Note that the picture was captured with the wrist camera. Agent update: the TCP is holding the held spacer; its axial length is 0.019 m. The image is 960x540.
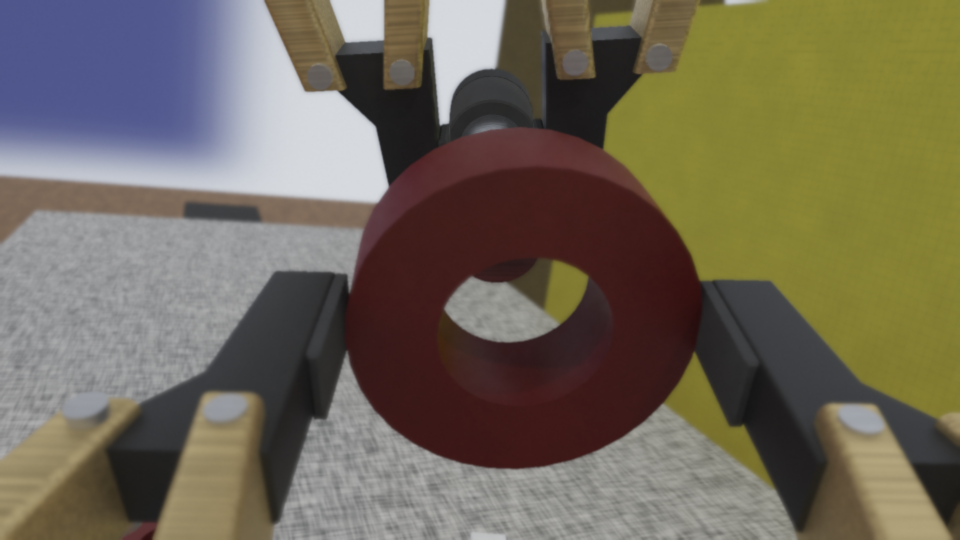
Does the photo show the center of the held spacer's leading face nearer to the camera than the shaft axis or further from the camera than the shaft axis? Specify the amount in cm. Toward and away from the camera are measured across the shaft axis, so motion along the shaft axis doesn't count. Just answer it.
0.04 cm further
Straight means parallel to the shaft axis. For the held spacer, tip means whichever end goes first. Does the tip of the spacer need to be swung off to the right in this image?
Yes.
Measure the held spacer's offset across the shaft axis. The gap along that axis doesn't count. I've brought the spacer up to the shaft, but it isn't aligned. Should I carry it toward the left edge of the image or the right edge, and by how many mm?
The left edge, 2.5 mm
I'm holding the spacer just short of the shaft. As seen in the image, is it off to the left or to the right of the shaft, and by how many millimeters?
To the right, 2.5 mm
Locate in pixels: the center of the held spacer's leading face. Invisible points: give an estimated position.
[512, 278]
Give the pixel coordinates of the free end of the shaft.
[497, 244]
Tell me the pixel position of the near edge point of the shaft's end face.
[494, 203]
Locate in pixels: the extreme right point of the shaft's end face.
[541, 241]
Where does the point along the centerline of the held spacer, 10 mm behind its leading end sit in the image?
[519, 307]
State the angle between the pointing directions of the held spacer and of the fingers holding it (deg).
4
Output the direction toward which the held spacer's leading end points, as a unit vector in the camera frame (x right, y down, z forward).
[-0.07, -0.47, 0.88]
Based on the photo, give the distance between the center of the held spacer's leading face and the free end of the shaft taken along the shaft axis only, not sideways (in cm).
1.28
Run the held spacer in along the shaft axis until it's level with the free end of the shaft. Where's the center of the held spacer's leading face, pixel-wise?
[509, 245]
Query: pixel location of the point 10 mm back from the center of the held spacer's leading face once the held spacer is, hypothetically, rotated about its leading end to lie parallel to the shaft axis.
[515, 308]
